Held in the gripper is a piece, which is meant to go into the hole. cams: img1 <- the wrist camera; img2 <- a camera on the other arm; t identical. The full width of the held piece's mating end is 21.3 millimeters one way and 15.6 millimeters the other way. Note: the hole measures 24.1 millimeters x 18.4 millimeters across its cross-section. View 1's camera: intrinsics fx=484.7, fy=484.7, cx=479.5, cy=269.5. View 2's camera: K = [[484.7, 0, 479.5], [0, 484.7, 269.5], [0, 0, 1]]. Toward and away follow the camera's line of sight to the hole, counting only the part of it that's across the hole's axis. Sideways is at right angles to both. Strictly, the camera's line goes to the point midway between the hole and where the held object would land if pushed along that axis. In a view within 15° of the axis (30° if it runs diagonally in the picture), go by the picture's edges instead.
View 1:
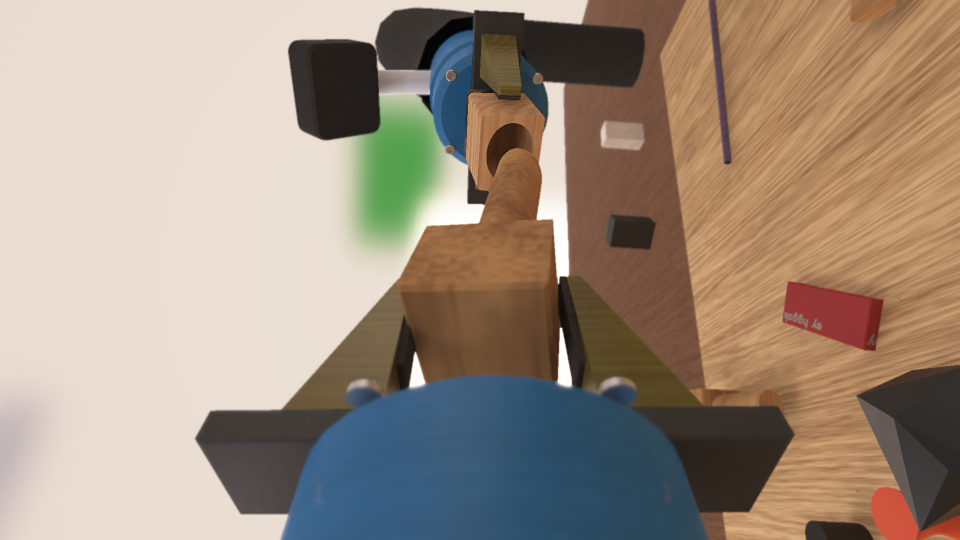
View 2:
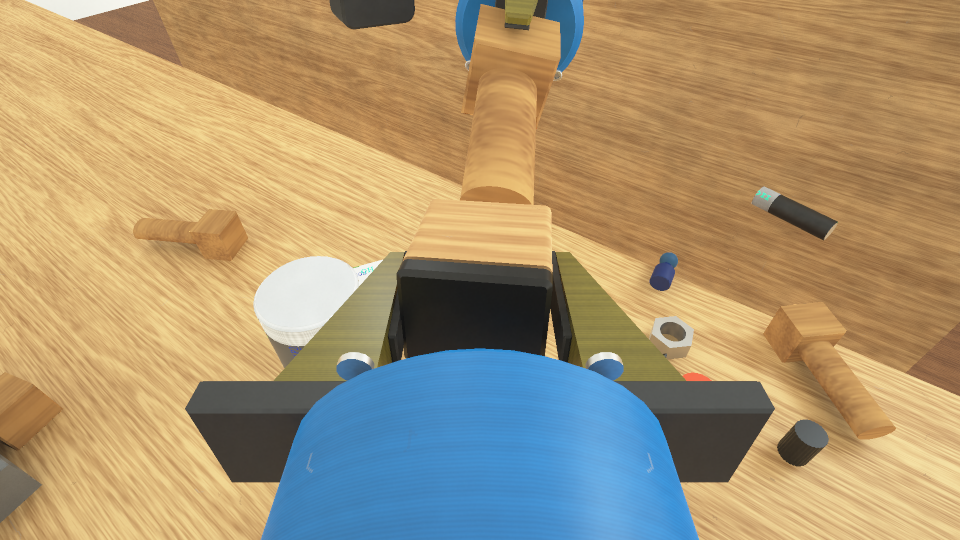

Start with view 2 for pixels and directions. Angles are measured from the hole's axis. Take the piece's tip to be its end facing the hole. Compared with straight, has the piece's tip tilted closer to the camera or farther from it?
Farther from the camera.
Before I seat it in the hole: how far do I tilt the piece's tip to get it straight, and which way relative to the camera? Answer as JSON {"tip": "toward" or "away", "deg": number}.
{"tip": "toward", "deg": 20}
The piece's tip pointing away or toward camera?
away
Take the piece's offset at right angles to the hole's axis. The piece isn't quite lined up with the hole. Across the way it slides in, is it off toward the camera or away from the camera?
toward
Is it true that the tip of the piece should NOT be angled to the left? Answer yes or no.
no
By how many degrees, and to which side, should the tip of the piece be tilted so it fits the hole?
4° to the left
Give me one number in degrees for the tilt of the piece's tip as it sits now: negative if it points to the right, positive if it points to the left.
-4°
